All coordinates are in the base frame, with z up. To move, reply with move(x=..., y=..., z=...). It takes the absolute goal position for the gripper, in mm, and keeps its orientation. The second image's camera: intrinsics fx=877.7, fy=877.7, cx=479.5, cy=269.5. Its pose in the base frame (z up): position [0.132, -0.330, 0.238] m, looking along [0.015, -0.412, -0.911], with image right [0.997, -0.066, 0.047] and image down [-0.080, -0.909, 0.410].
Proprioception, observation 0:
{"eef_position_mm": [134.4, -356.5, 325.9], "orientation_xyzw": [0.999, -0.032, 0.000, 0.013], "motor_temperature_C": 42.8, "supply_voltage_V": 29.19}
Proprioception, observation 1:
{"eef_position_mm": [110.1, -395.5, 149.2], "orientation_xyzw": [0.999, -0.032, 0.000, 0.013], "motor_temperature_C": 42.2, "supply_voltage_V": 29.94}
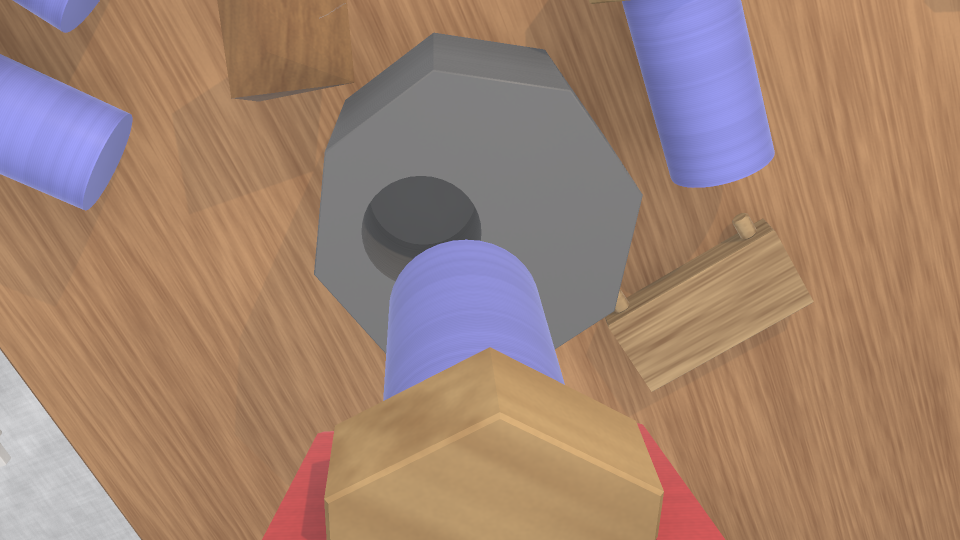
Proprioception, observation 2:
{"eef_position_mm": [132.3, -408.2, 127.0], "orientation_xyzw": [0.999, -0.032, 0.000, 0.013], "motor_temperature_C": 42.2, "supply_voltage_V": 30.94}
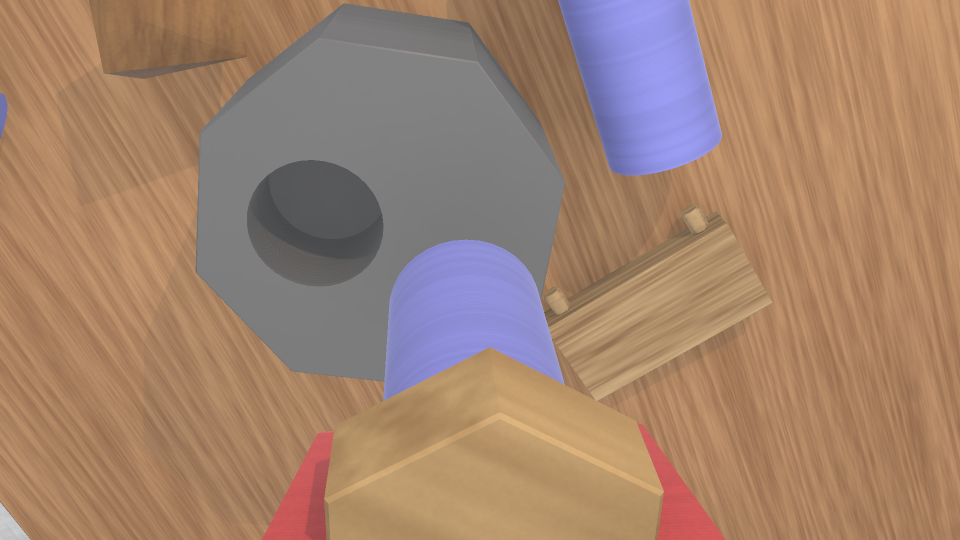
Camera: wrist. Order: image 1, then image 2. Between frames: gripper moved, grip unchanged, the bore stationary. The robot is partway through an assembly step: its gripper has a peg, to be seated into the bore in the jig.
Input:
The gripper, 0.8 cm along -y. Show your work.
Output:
Now at [132.3, -408.2, 127.0]
Move by [0.0, -8.0, 0.0]
x: 132.3 + 0.0 = 132.3
y: -408.2 - 8.0 = -416.2
z: 127.0 + 0.0 = 127.0
So: move(x=132.3, y=-416.2, z=127.0)
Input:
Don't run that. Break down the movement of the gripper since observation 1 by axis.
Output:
[22.2, -12.7, -22.2]
